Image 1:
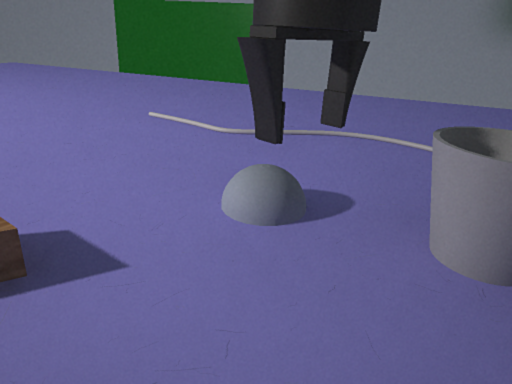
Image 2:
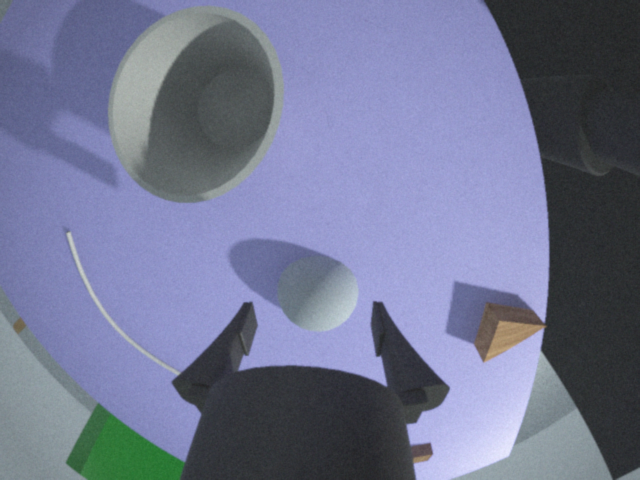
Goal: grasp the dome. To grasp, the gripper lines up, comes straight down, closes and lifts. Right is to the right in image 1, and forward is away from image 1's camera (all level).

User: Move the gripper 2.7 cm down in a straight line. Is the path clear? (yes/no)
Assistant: yes
